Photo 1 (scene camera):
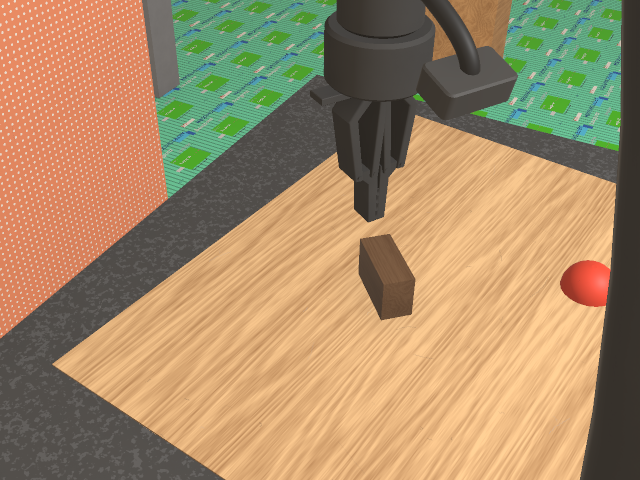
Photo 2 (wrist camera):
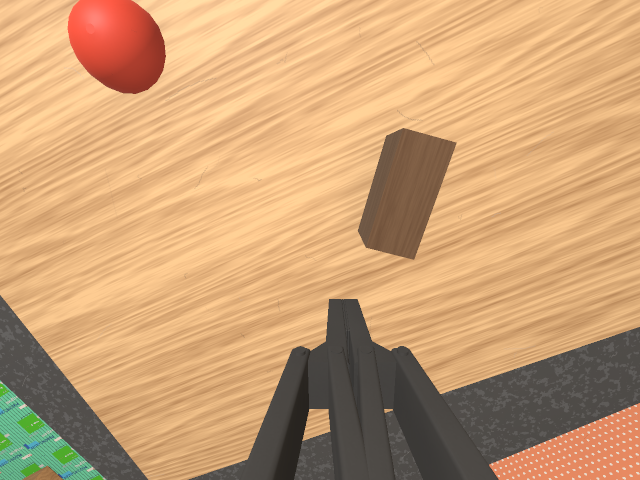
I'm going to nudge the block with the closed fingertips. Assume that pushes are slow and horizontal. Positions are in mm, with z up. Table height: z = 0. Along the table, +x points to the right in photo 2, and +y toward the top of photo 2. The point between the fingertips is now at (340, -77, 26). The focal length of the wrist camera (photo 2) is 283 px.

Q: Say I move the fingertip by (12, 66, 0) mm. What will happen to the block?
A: It slides, and turns clockwise by about 25° (seen from above).

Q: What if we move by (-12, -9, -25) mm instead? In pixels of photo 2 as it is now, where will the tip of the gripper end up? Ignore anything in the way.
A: (322, 308)

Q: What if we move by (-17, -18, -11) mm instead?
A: (315, 333)
